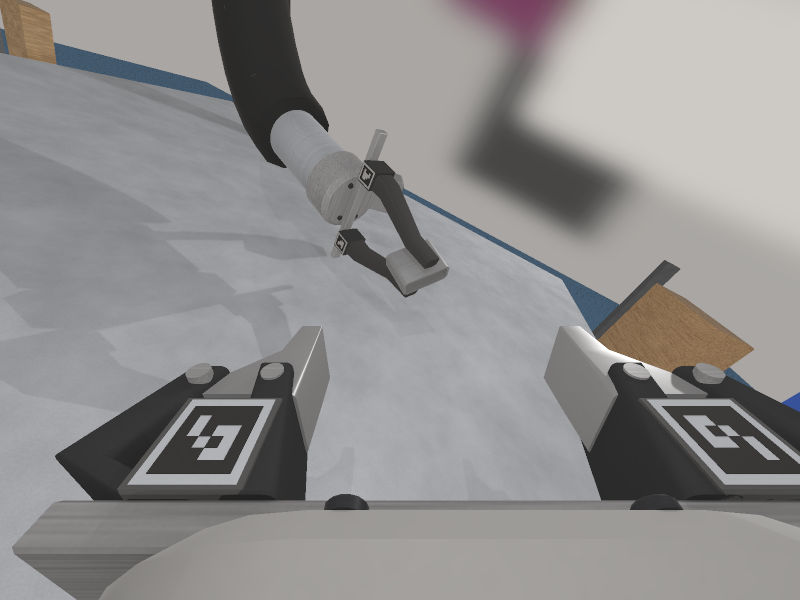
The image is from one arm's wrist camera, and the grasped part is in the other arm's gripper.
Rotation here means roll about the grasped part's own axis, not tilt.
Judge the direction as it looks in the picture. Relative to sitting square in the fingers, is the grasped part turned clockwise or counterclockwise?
counterclockwise
